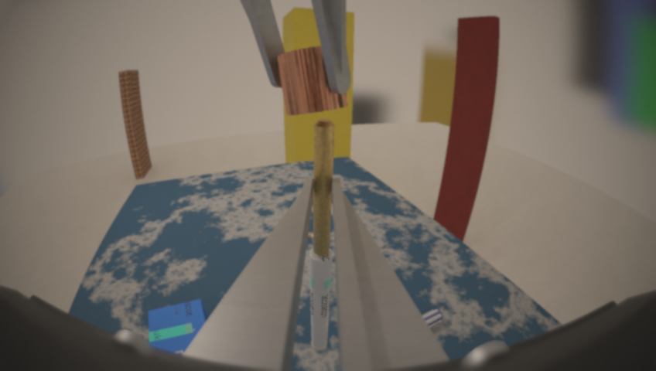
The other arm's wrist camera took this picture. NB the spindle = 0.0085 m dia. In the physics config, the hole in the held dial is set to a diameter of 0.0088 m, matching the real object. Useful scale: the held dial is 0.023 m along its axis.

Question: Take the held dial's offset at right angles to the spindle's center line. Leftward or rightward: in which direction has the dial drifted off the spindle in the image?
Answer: Leftward
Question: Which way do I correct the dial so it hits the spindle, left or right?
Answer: right
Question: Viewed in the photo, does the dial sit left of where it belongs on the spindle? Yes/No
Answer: Yes
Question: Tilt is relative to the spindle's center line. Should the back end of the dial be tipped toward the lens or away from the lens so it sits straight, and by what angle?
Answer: Toward the lens, 8°
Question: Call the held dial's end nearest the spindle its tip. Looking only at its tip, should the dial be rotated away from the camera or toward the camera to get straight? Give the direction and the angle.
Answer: Away from the camera, 8°
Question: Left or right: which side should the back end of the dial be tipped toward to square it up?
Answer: Right
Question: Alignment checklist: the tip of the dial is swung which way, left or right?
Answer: right
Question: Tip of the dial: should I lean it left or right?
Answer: Left.
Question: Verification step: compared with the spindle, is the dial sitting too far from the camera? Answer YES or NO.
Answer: NO
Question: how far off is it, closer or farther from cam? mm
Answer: closer, 3.7 mm
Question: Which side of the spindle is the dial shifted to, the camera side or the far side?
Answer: The camera side, 3.7 mm.
